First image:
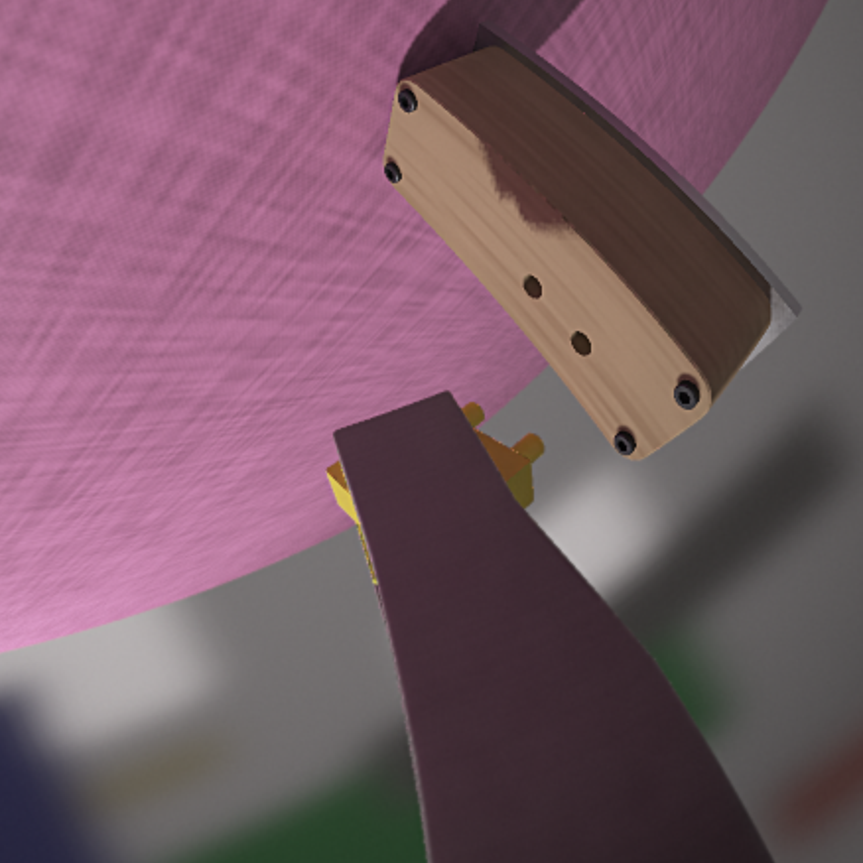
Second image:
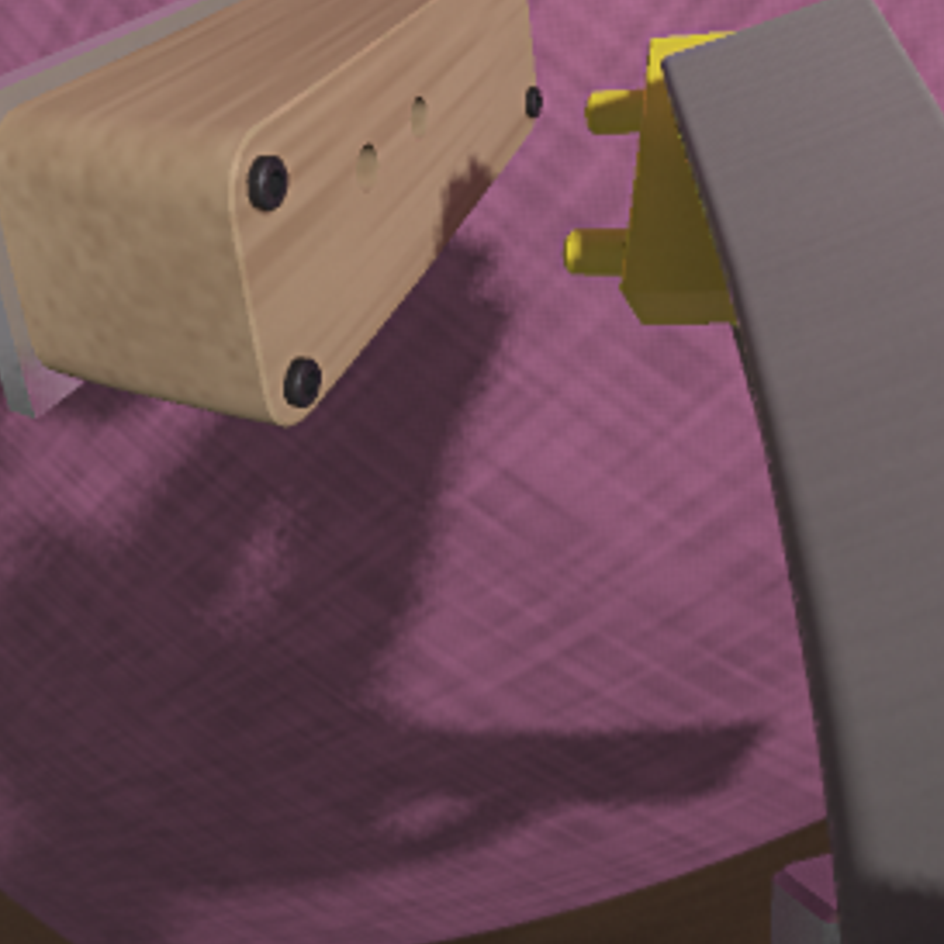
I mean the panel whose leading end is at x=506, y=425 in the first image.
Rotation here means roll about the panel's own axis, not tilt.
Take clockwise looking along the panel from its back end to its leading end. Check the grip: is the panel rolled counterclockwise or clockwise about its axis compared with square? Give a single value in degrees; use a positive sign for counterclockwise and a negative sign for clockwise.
10
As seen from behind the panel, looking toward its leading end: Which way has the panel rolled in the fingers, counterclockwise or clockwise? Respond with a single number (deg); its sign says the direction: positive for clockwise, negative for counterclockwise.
-10
